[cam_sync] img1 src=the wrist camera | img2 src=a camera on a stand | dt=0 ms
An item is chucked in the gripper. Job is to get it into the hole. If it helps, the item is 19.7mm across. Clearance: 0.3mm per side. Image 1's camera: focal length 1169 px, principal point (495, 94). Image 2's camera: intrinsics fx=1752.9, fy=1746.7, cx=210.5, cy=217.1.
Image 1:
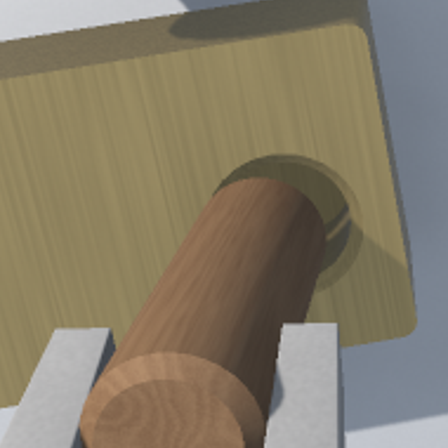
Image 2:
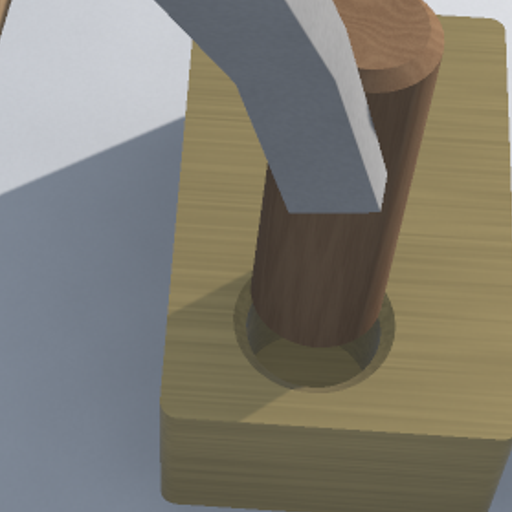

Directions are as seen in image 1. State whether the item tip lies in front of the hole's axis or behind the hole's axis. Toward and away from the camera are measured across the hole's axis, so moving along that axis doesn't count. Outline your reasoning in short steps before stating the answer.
Image 1: tip at (263, 234), hole at (284, 228)
Image 2: tip at (315, 300), hole at (314, 321)
Let g be the gap along the axis, d the offset away from image 1's camera, and s the offset to the right in image 1
s ≈ -3.0 mm
In image 1 it looks 1.4 mm out along the axis: 0.39 g + 0.92 d + 0.02 s = 1.4
In image 2 it looks 3.2 mm out along the axis: 0.5 g + 0.24 d - 0.83 s = 3.2
Solving: g = 0.8 mm, d = 1.2 mm
Answer: Behind
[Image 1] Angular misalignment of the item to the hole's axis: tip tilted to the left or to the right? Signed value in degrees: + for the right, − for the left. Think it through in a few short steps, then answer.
Tip at (263, 234)
50 mm back along its center line: (190, 398)
If it were straight, that would be at (226, 406)
The difference has a component of 37.0 px to the left
At about 9.03 px/mm, that's 37.0 / 9.03 = 4.1 mm
Its rear end leans asin(4.1 / 50) = 5° that way, so its tip points to the right
Answer: +5
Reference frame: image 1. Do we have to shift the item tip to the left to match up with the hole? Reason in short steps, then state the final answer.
Tip at (263, 234), hole at (284, 228)
Gap along the axis ≈ 0.9 mm
Pushed straight in, it lands at (264, 232)
Its miss has a component of 19.5 px to the left
Scale that way ≈ 6.55 px/mm
Offset = 19.5 / 6.55 = 3.0 mm
Answer: No
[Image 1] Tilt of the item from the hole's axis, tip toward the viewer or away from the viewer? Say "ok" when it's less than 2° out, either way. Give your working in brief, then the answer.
If it were straight, the item would be seen about 23° from end-on
It's seen about 23° from end-on
Its rear end leans 23 - 23 = 0°
Answer: ok
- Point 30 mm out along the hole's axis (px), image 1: (269, 316)
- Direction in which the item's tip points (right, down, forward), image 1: [-0.03, -0.25, 0.97]
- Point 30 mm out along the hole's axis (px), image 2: (330, 210)
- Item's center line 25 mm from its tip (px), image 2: (334, 197)
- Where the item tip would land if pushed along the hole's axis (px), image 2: (314, 303)
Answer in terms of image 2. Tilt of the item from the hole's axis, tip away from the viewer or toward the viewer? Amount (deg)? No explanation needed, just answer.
Toward, 4°
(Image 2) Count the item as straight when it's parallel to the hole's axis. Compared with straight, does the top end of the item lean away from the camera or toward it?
away
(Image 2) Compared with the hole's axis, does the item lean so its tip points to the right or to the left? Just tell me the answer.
Left
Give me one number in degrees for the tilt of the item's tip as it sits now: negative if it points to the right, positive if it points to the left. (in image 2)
+2°
